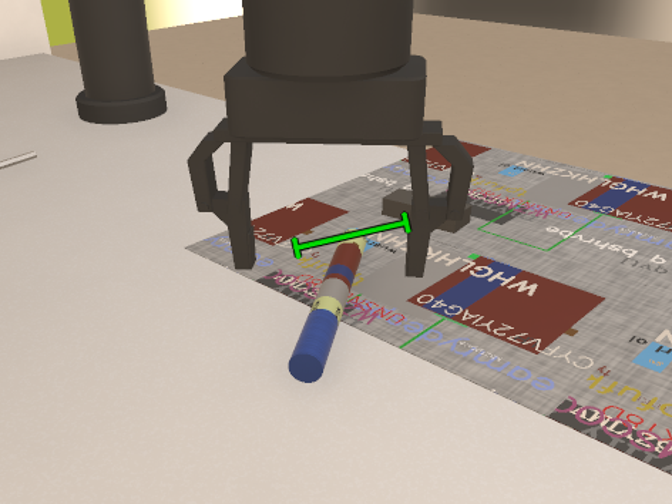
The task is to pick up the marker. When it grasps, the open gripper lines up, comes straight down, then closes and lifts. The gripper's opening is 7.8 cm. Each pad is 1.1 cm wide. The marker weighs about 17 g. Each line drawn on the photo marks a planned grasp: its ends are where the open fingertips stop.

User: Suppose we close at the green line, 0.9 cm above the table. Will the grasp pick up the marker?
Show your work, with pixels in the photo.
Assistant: Open fingertips: (296, 247) and (406, 222)
Way in: clear.
The fingers overlap it by 0.7 cm from their tips.
They only catch its edge, so the first finger pushes it aside.
Answer: No
